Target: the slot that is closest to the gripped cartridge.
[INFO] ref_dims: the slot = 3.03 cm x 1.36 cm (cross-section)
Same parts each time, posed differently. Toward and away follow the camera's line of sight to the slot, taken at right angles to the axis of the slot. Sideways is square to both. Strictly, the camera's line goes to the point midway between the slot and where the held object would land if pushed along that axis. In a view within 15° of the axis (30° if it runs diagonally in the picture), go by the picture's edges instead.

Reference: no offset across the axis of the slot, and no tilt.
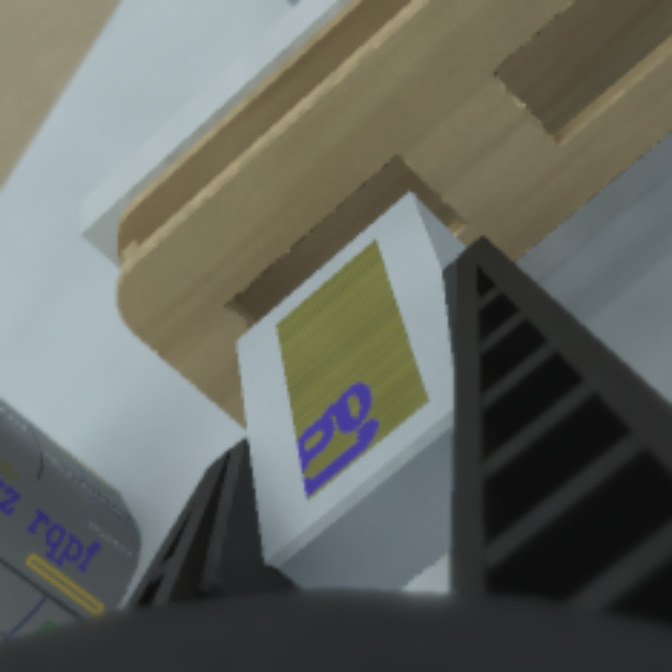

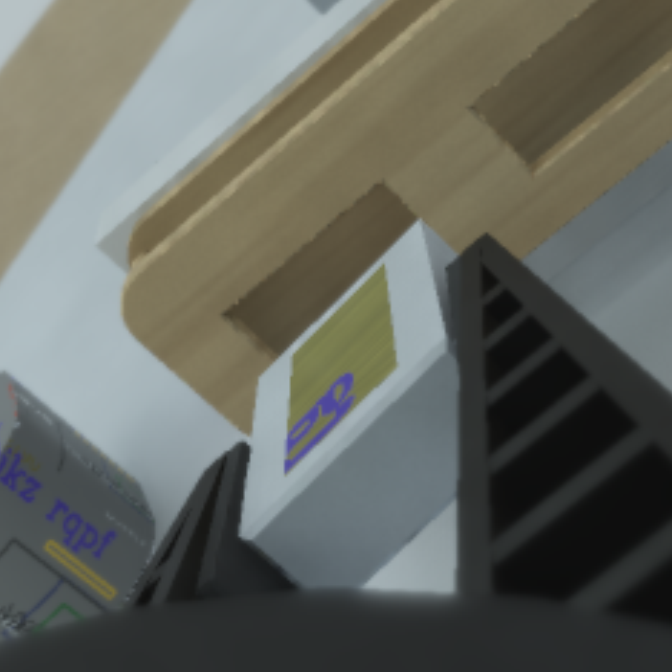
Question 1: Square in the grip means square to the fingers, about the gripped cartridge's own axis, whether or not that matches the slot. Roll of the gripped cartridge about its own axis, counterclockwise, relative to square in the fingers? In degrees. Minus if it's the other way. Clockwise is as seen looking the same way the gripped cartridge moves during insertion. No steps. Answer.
+4
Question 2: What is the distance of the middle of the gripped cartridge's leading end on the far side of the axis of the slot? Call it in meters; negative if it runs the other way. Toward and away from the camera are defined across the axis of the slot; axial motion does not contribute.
-0.0037
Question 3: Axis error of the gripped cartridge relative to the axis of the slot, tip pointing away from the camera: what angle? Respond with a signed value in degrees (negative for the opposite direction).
+11
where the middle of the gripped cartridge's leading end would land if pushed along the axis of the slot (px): (362, 254)
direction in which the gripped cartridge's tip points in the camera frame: [-0.02, -0.30, 0.95]

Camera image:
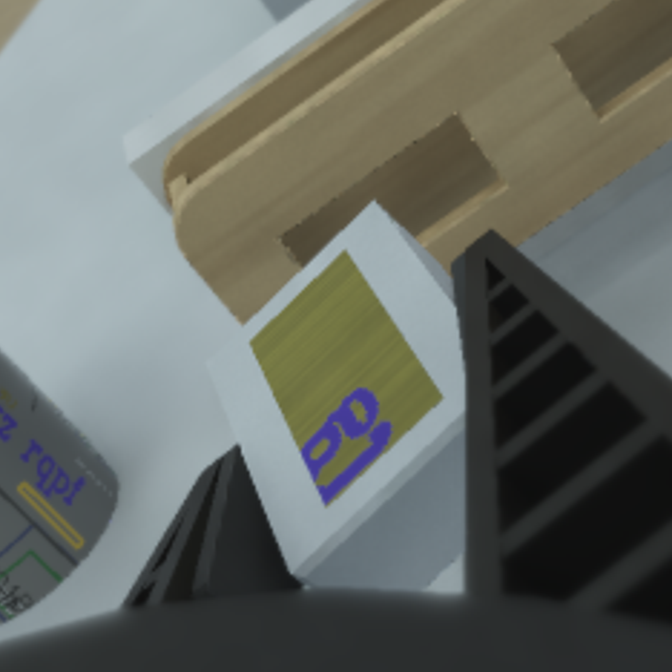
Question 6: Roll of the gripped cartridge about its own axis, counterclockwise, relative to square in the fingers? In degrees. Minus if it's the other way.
0
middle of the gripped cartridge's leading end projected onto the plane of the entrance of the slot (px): (293, 238)
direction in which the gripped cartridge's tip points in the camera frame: [-0.27, -0.42, 0.86]

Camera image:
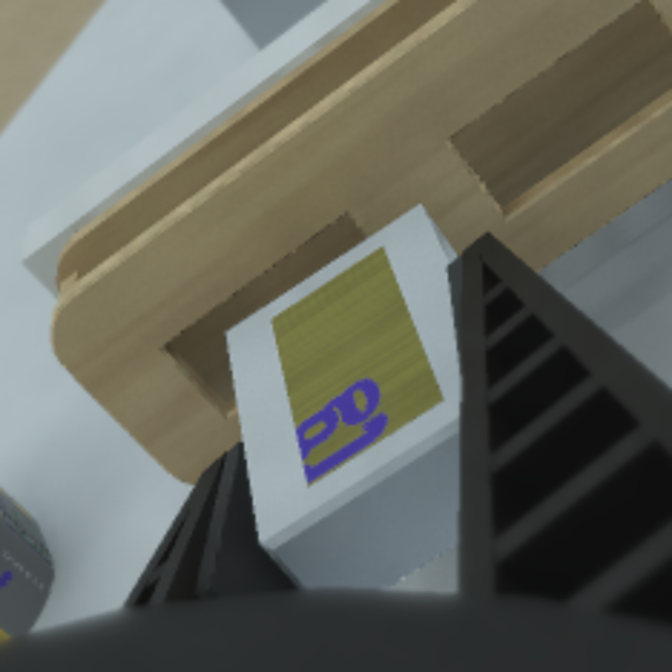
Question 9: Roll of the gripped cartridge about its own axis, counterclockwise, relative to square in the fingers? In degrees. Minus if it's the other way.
-9
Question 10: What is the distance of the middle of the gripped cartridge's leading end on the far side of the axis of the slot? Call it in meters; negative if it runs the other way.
-0.0034
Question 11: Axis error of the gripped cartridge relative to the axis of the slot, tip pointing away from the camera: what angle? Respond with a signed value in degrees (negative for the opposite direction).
0
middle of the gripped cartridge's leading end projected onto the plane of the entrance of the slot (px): (344, 282)
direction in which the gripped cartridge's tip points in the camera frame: [-0.15, -0.44, 0.89]

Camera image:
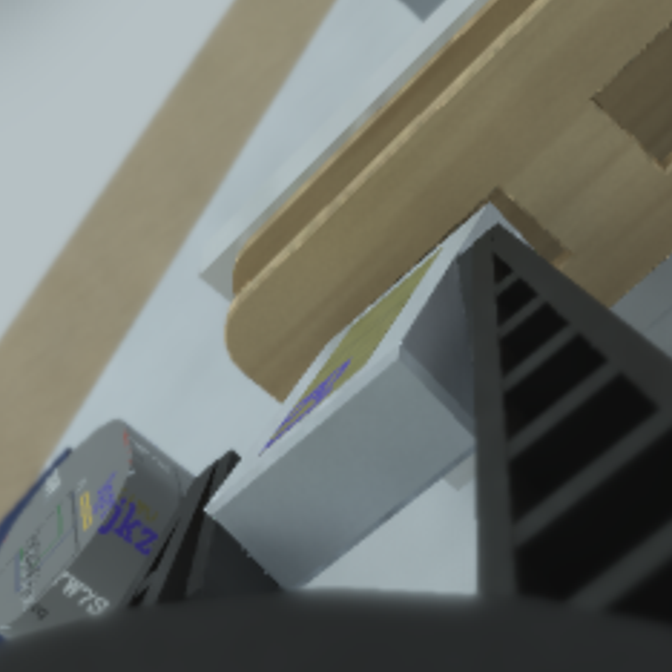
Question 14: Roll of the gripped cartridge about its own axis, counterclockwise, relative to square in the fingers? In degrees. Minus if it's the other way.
+2
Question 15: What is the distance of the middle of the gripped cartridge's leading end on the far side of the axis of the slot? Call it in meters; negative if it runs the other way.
-0.0016
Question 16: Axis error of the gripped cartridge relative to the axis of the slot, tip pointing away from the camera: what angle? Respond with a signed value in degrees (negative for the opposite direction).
+7
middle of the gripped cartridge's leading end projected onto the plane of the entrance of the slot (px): (440, 290)
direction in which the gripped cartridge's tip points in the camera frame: [0.25, -0.35, 0.90]

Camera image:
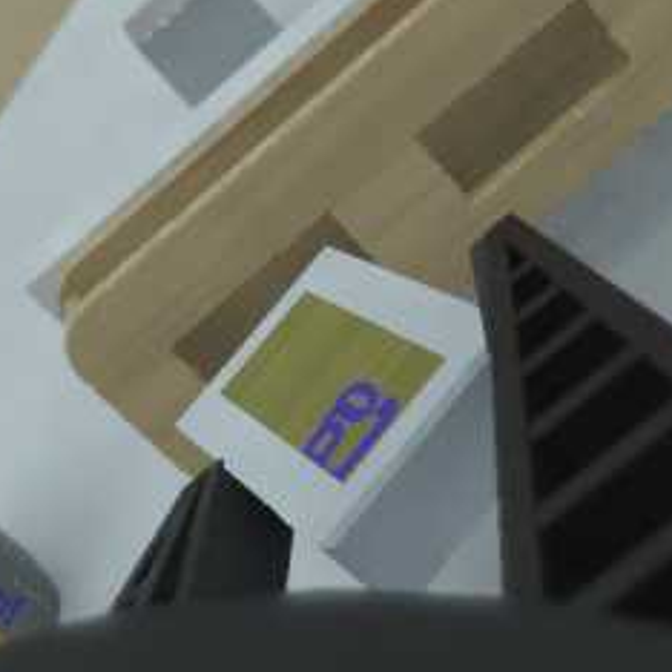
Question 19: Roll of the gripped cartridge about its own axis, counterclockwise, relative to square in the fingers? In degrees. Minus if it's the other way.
0
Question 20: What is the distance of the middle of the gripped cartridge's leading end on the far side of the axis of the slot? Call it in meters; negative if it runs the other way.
-0.0048
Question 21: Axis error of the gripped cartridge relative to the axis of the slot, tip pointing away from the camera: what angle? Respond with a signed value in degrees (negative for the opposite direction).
+6
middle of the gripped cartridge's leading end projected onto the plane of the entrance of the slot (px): (252, 291)
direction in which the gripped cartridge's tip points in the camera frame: [-0.41, -0.19, 0.89]

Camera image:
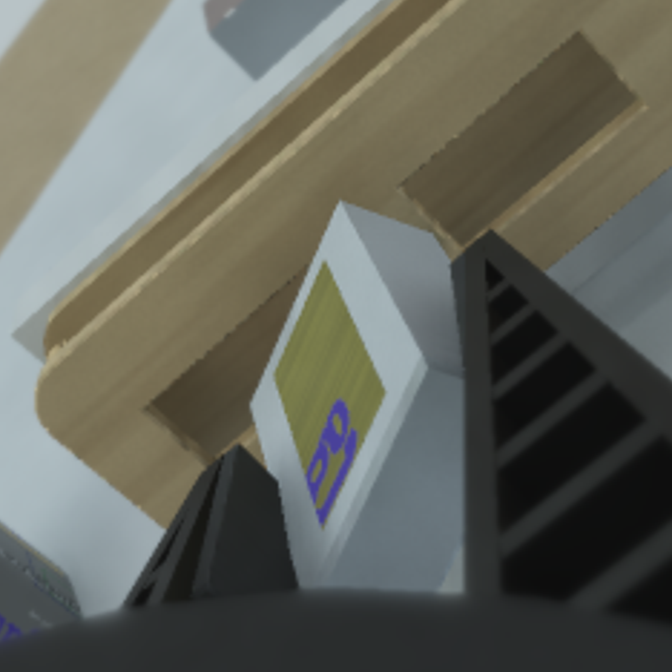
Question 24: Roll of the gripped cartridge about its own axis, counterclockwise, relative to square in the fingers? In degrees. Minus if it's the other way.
+24
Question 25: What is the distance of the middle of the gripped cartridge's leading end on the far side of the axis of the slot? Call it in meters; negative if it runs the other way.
-0.0105
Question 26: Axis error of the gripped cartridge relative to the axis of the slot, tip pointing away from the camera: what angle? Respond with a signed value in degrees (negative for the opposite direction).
+3
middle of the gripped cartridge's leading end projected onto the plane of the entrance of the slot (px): (333, 290)
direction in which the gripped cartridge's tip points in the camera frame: [-0.19, -0.38, 0.91]

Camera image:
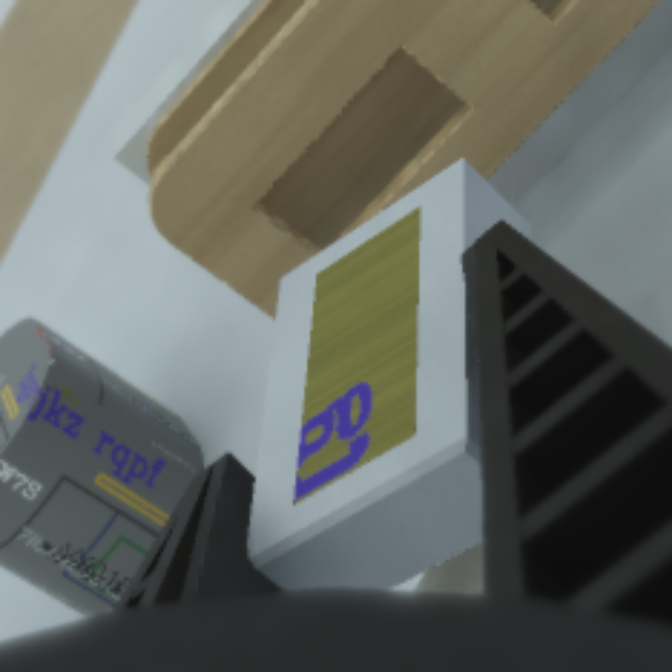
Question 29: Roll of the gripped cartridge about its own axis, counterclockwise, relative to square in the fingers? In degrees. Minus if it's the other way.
0
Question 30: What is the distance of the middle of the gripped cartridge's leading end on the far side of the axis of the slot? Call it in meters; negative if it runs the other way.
+0.0019
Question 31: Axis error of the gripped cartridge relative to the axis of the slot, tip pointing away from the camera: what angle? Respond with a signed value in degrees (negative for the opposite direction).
-9
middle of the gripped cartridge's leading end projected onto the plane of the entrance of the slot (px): (374, 167)
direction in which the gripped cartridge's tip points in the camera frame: [0.04, -0.65, 0.76]
